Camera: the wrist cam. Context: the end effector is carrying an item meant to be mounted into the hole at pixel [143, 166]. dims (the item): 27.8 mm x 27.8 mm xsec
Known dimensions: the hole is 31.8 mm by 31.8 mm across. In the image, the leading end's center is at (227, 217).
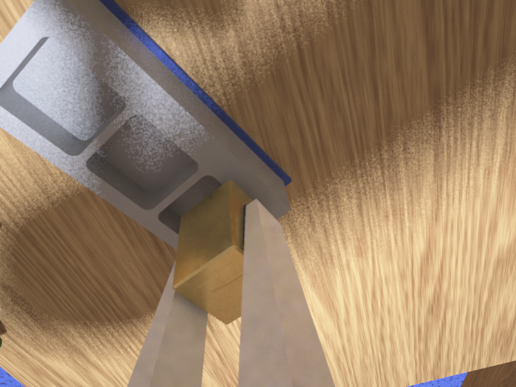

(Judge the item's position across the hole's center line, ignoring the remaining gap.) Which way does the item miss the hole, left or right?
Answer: right
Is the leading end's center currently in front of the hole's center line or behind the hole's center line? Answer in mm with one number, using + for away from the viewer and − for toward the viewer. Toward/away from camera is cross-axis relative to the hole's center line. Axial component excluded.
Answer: +18.4
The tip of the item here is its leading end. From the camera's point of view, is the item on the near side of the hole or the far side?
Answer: The far side.
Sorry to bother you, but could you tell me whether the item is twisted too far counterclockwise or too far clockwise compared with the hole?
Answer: Clockwise
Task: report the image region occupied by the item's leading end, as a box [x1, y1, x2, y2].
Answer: [182, 180, 270, 250]
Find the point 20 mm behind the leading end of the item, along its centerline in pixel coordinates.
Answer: (228, 250)
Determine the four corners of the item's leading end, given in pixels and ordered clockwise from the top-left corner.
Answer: (182, 216), (230, 180), (270, 219), (224, 250)
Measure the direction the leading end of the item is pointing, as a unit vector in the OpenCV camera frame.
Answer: [-0.09, -0.56, 0.82]
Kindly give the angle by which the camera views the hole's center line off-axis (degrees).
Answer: 31
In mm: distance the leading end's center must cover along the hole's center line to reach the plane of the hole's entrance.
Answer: 3.4 mm
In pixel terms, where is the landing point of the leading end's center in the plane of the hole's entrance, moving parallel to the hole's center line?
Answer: (226, 212)
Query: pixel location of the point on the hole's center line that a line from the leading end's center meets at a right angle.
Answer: (141, 170)
